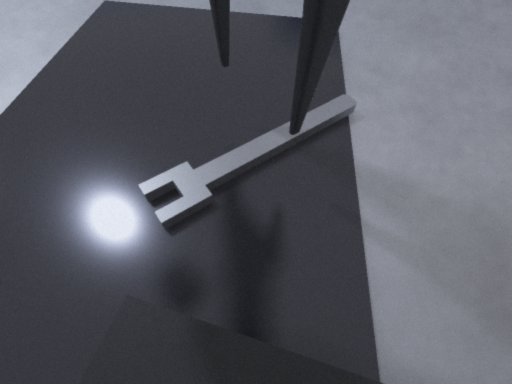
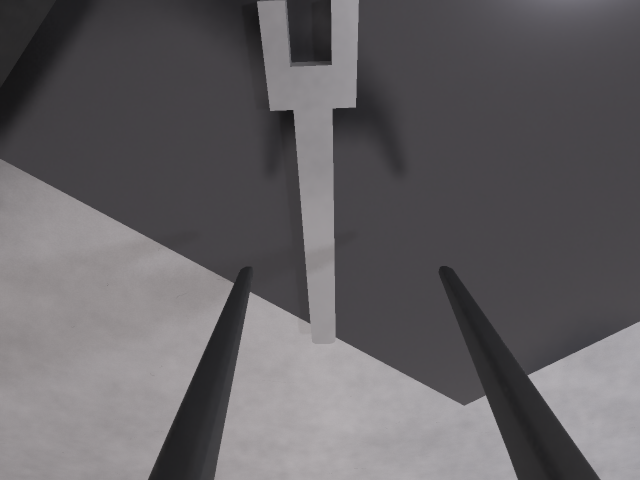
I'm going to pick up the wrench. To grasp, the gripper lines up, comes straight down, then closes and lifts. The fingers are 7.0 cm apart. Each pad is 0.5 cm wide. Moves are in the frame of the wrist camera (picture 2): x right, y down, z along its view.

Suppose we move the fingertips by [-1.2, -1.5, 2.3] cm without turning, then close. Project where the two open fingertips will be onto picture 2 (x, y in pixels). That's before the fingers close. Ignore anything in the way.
[236, 230] and [394, 230]

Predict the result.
The fingers miss it, and close on air.
